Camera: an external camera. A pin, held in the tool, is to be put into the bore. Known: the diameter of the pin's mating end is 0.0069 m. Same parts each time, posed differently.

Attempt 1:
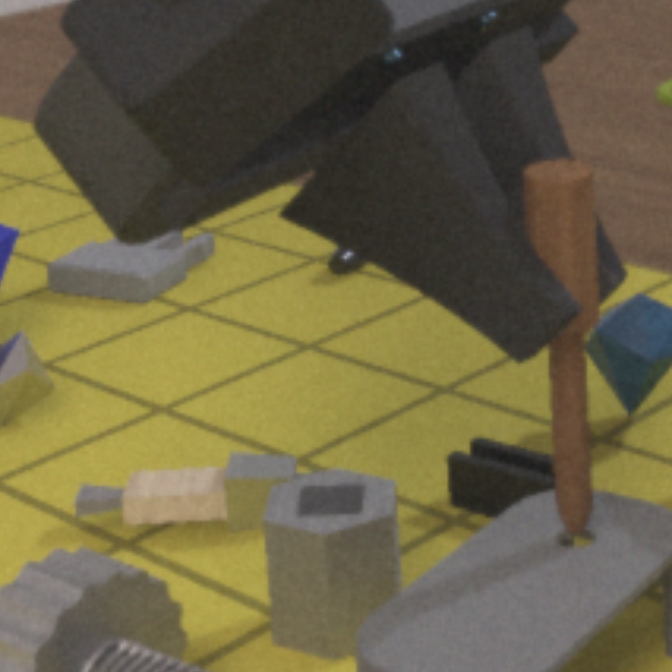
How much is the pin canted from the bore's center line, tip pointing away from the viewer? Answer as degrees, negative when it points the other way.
0

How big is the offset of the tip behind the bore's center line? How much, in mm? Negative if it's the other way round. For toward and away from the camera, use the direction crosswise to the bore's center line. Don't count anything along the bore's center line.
0.0
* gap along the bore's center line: 1.7 mm

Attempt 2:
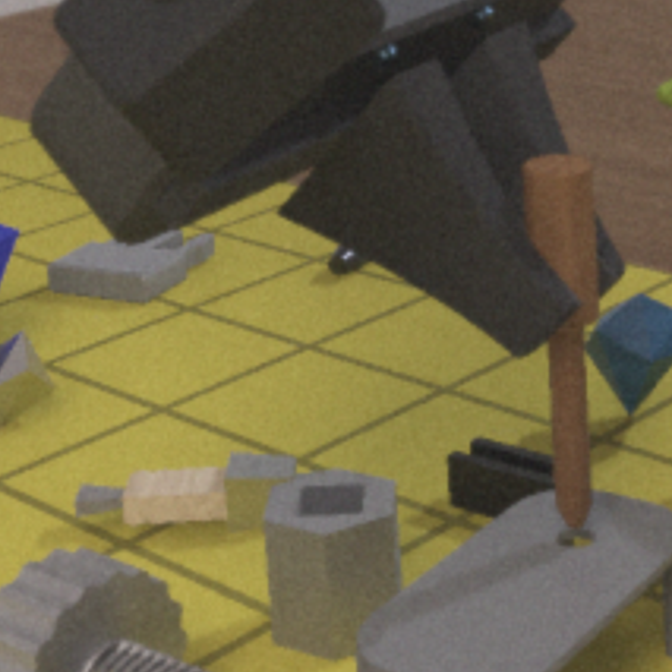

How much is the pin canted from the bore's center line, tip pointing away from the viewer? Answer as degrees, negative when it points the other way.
0

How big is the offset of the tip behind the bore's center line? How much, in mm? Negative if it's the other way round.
-0.1
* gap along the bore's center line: 2.8 mm

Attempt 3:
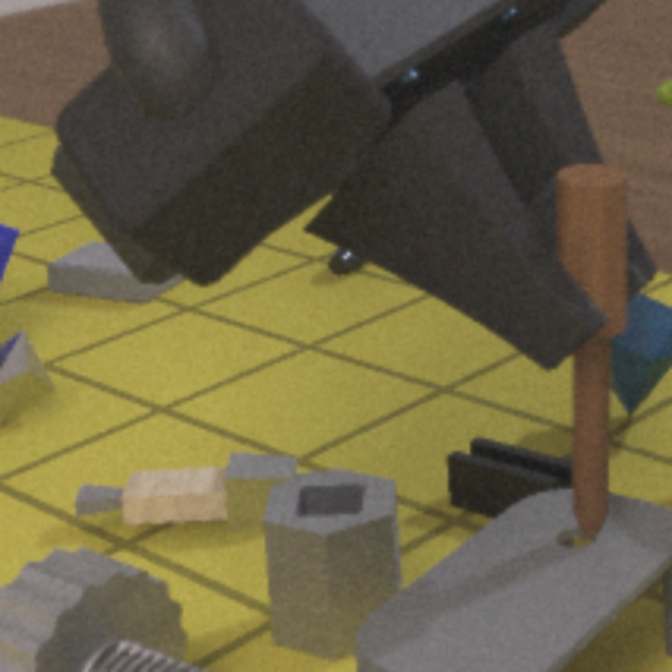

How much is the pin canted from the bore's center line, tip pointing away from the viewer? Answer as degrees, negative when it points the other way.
0

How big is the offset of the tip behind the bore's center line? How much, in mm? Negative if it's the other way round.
0.9
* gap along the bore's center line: 0.7 mm

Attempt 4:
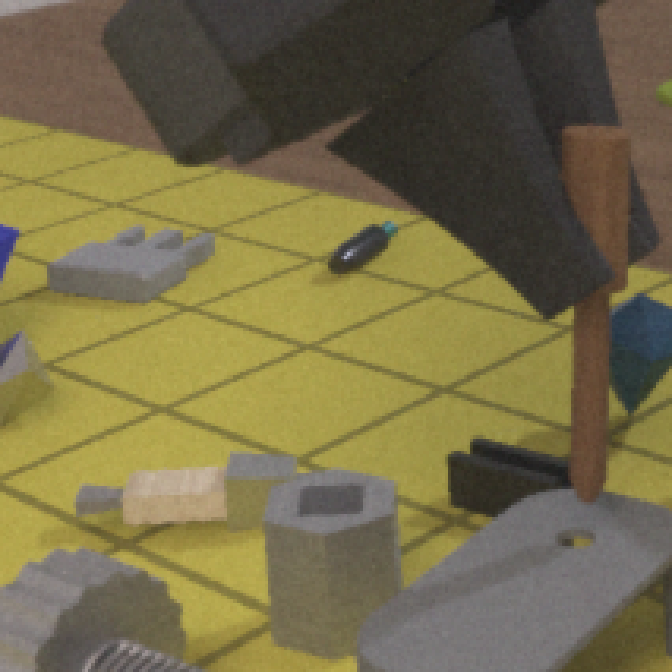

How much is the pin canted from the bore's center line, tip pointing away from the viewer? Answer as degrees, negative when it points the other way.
-6

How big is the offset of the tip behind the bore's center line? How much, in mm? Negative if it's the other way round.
1.3
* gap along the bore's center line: 6.8 mm

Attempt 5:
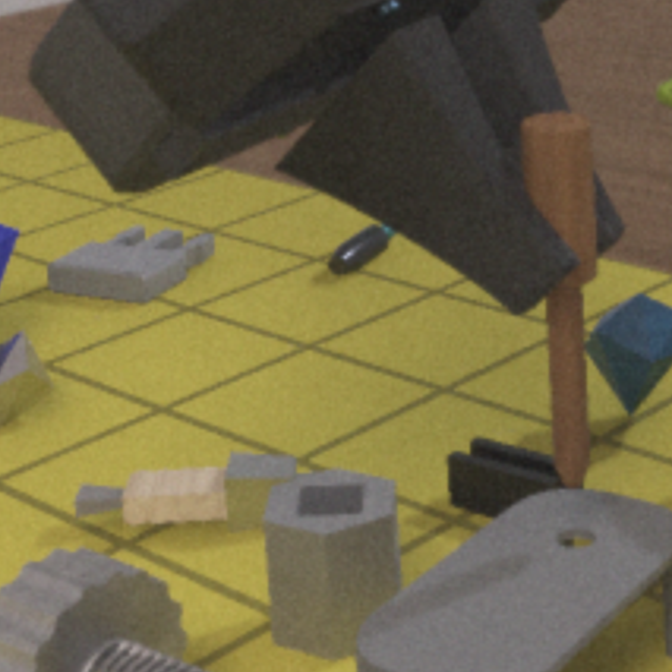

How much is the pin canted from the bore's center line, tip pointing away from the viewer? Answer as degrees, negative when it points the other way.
0

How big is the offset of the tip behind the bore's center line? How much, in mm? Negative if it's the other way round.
0.0
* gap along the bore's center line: 10.8 mm

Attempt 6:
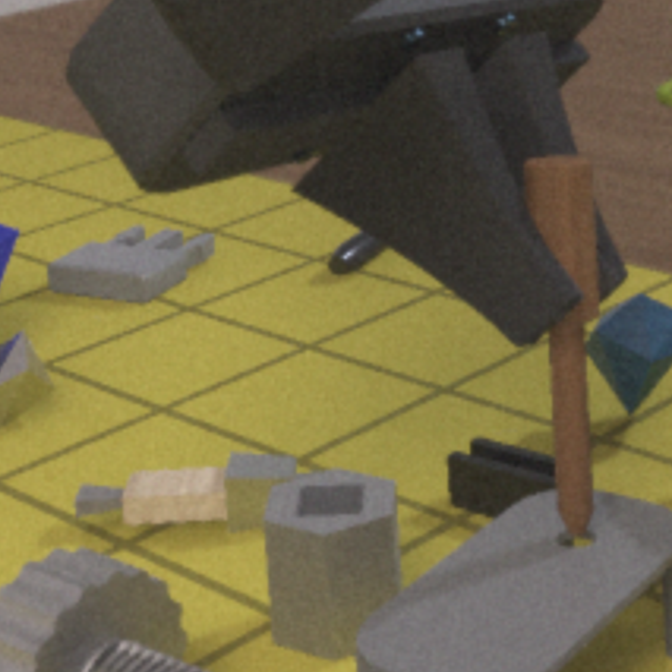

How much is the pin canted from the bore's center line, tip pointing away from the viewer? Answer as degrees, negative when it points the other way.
-9

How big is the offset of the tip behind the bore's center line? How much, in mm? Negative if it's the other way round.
0.2
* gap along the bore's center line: 1.1 mm

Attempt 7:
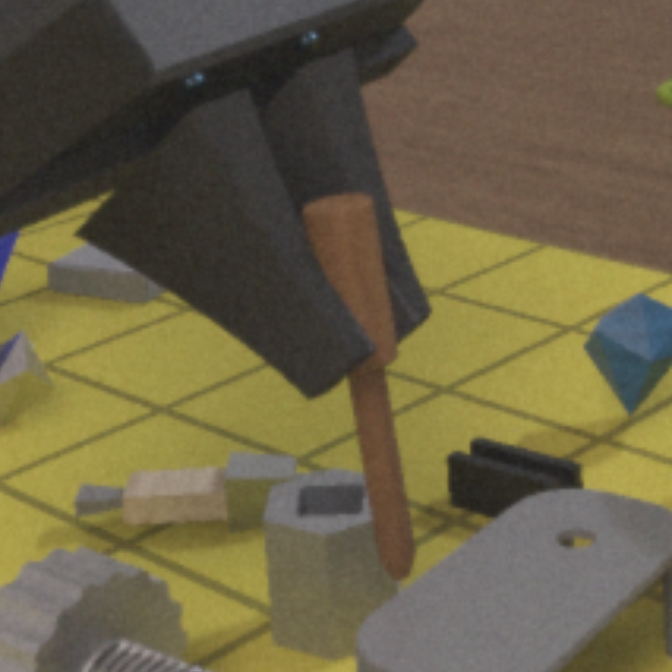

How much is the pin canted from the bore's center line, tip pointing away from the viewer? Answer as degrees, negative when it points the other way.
-4

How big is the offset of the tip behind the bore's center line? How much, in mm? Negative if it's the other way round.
-11.2
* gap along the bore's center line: 0.4 mm
